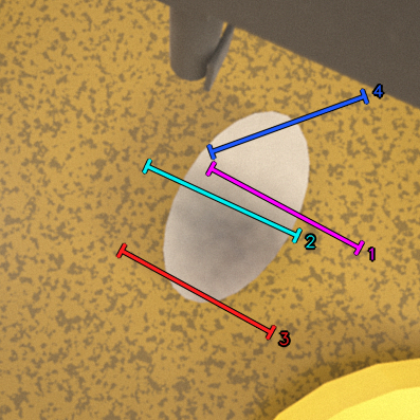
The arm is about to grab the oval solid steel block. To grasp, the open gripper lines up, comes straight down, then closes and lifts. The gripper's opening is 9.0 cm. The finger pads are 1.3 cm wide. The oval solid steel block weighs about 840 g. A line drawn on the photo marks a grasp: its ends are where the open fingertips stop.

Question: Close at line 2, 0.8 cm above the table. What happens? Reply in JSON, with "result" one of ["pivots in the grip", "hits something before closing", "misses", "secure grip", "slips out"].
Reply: {"result": "secure grip"}
